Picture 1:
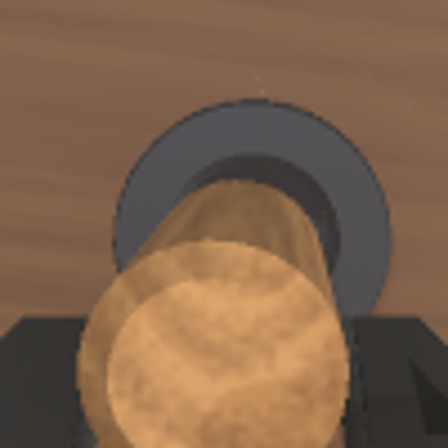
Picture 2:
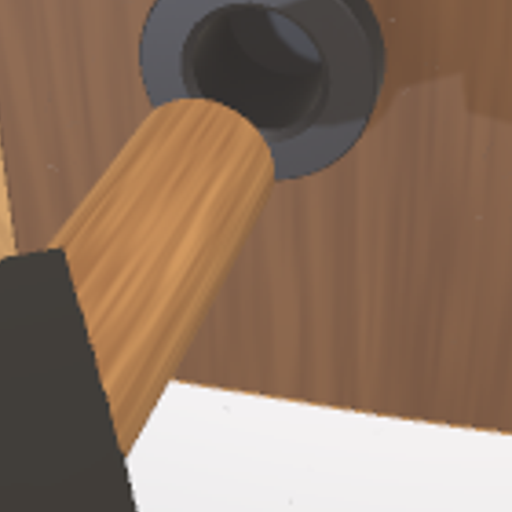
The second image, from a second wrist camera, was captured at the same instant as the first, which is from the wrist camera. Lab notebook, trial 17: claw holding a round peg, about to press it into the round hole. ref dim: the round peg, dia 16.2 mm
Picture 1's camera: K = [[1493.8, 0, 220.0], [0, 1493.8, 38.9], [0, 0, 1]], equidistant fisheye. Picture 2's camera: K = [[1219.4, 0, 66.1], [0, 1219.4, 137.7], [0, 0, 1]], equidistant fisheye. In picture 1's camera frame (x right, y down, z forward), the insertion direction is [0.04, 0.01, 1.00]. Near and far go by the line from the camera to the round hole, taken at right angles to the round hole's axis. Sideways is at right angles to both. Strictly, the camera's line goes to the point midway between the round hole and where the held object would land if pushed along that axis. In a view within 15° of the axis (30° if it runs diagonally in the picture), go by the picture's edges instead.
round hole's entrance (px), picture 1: (252,241)
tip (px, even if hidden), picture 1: (237,262)
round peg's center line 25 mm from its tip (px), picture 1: (229,300)
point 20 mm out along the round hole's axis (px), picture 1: (248,267)
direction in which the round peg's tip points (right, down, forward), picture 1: [0.04, 0.03, 1.00]
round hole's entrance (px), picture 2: (254,74)
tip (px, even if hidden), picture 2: (208,156)
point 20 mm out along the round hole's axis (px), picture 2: (206,152)
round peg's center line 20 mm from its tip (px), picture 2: (144,254)
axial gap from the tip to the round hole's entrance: 18.9 mm
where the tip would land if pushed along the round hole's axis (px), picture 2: (253,82)
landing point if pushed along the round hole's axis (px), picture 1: (242,238)
